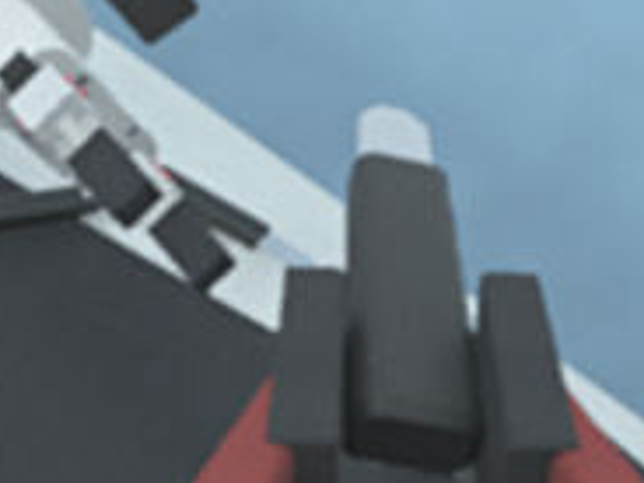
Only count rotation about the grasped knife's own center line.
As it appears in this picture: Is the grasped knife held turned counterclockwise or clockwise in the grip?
clockwise
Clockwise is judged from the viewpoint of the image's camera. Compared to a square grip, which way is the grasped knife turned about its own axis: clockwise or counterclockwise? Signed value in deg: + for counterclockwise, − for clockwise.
-12
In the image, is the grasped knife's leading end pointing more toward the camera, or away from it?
away
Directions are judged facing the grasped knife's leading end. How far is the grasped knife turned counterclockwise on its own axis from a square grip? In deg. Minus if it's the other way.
+12
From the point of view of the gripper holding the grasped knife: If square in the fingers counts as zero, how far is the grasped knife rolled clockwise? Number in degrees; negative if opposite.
+12
